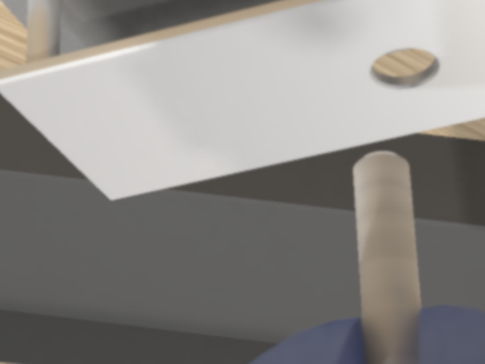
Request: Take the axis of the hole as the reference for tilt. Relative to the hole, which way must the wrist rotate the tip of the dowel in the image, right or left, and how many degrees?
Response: Left, 2 degrees
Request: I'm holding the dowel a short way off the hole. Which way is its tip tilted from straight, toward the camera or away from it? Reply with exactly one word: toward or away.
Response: away
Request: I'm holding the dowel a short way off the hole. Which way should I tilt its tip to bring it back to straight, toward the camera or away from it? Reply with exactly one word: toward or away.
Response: toward
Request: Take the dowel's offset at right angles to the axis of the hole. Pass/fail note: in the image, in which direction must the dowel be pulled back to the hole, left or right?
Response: Right
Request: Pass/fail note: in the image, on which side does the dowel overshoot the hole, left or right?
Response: Left
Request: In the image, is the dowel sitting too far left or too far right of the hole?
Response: Left
